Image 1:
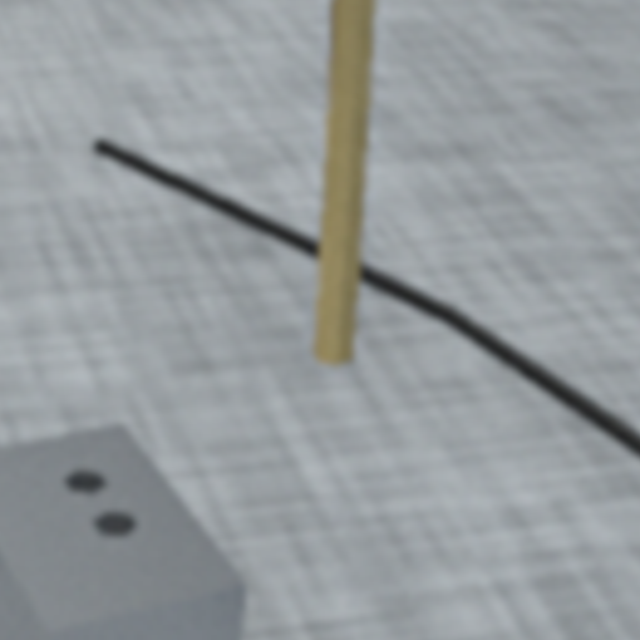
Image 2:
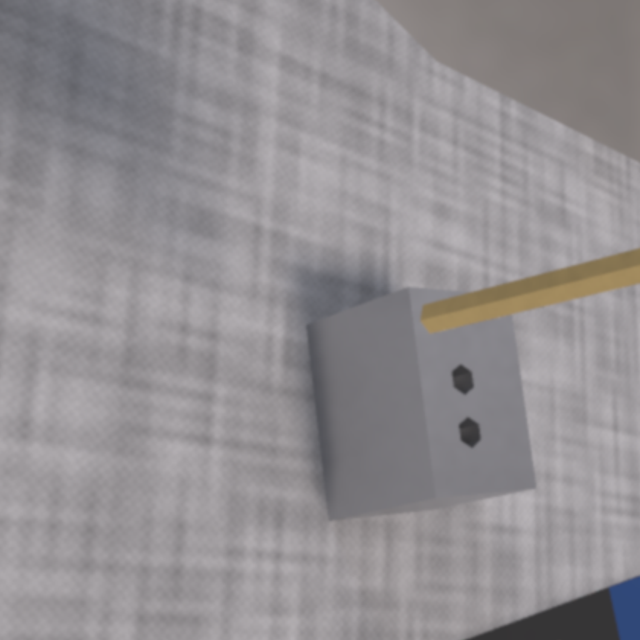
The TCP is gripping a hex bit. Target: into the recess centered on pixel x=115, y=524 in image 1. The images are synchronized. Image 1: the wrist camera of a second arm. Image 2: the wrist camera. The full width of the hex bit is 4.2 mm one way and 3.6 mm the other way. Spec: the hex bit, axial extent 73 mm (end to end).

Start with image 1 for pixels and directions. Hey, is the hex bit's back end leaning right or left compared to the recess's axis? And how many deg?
left, 2°

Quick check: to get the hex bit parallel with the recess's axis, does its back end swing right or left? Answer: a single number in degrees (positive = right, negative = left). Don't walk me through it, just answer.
2

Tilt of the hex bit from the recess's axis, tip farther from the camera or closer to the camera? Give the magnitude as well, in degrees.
closer, 3°

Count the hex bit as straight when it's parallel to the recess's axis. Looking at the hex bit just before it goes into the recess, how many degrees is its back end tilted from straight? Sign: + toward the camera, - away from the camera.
-3°

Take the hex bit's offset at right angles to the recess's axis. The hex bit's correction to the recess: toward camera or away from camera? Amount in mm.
Toward camera, 6.1 mm.

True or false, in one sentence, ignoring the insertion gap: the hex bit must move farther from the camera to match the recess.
False, it must not move farther from the camera.

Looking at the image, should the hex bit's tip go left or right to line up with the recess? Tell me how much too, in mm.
left, 19.9 mm

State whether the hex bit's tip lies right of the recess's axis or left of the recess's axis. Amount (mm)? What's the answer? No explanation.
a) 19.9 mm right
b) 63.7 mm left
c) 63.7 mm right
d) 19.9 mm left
a

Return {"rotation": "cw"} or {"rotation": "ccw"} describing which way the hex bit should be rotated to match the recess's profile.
{"rotation": "ccw"}
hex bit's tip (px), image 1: (333, 358)
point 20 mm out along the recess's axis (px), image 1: (122, 348)
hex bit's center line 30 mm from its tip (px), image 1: (350, 58)
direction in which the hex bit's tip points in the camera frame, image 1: [0.03, 0.88, 0.47]
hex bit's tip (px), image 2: (431, 318)
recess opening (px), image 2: (462, 379)
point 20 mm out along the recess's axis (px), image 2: (565, 349)
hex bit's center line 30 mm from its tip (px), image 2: (619, 271)
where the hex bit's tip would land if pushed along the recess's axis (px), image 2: (344, 348)
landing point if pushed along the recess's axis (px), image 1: (317, 503)
